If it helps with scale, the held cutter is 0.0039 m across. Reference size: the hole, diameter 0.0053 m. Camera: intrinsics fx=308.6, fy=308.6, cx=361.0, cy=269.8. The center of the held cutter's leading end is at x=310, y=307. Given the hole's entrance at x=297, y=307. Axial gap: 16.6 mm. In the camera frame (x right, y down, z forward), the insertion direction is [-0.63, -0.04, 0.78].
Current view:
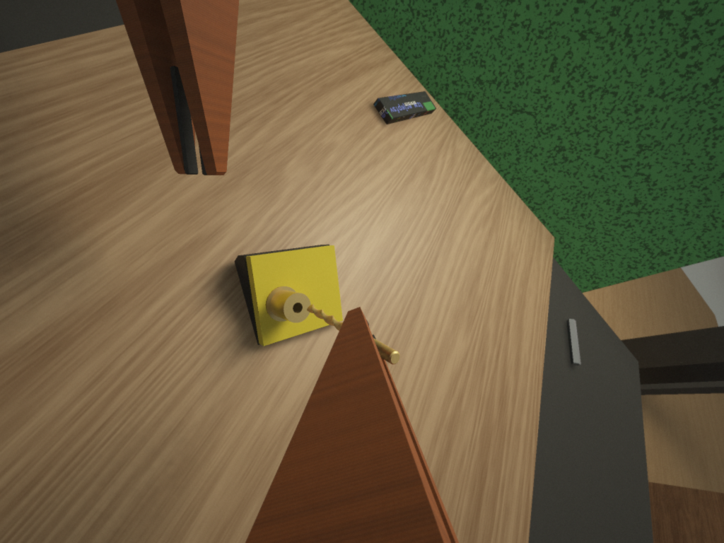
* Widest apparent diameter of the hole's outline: 11 px
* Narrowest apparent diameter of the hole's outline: 9 px
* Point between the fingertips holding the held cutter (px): x=365, y=331
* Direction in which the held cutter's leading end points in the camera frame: [-0.53, -0.13, 0.84]
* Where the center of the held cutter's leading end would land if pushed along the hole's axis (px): x=293, y=303

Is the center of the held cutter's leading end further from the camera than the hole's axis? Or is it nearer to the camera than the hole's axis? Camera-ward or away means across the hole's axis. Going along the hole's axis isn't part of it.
Nearer

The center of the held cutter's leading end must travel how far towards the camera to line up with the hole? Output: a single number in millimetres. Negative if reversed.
-3.1

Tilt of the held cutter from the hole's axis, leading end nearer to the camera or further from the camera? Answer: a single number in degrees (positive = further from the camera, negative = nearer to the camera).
+5

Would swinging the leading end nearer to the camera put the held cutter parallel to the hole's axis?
Yes

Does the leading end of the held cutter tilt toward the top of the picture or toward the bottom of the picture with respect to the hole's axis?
Up

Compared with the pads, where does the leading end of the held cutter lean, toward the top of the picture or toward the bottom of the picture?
Up
